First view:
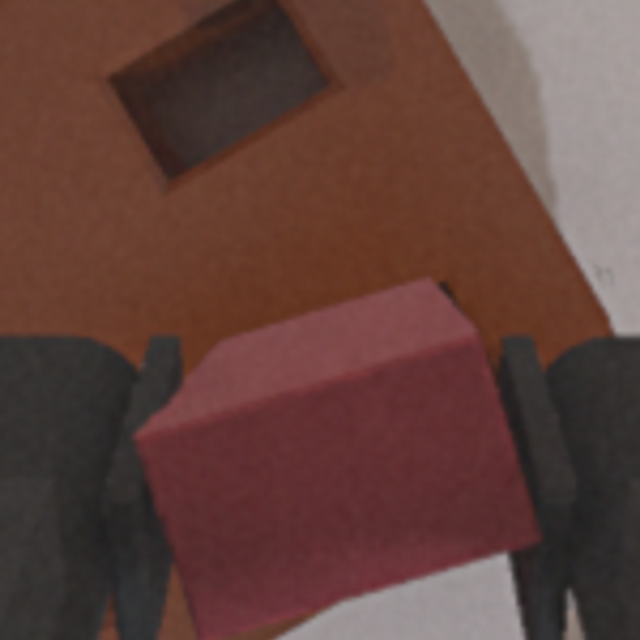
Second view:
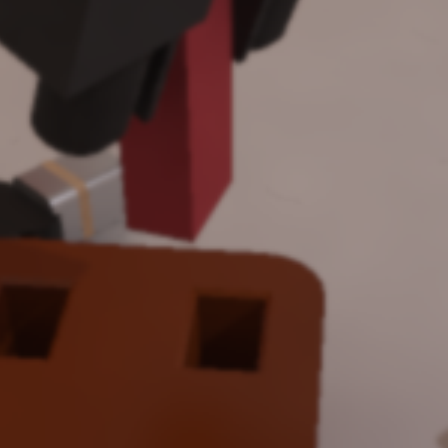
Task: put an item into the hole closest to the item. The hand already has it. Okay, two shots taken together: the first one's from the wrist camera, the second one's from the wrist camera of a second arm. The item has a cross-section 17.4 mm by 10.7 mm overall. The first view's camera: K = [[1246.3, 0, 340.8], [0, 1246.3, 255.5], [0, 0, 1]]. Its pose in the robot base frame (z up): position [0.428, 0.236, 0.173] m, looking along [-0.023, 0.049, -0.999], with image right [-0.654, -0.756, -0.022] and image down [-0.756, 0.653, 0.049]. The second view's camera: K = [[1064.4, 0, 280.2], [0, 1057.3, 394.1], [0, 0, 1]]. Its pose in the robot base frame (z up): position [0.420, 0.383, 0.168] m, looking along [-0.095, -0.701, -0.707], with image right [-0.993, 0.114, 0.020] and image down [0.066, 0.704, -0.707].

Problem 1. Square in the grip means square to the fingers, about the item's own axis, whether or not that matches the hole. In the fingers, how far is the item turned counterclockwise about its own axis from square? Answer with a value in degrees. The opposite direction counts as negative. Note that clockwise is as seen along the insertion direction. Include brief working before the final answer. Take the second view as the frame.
Across its leading end, its midline runs from (148, 199) to (213, 213)
Square in the fingers, that would run from (153, 194) to (208, 218)
So it's rolled about 17° counterclockwise
So: 17
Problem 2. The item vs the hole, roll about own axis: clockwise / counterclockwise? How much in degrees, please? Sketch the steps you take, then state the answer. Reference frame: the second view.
Across its leading end, its midline runs from (148, 199) to (213, 213)
Matched to the hole, that would run from (146, 204) to (215, 208)
So it's rolled about 14° clockwise
So: 14° clockwise
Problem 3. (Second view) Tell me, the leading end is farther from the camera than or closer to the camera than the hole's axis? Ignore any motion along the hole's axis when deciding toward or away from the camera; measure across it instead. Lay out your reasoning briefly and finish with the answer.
Leading end at (181, 206), hole at (225, 327)
Gap along the axis ≈ 25.9 mm
Pushed straight in, it lands at (188, 332)
Its miss has a component of 2.9 px closer to the camera
Scale that way ≈ 3.86 px/mm
Offset = 2.9 / 3.86 = 0.8 mm
So: closer
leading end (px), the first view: (343, 372)
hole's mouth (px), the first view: (394, 381)
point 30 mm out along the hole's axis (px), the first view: (402, 439)
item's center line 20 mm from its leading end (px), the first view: (341, 417)
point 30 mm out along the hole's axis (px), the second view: (222, 179)
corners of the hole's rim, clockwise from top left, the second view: (196, 290), (266, 294), (257, 368), (182, 363)
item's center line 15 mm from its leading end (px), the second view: (177, 119)
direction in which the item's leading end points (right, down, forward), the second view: [-0.03, 0.71, 0.70]
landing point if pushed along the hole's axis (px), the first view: (348, 335)
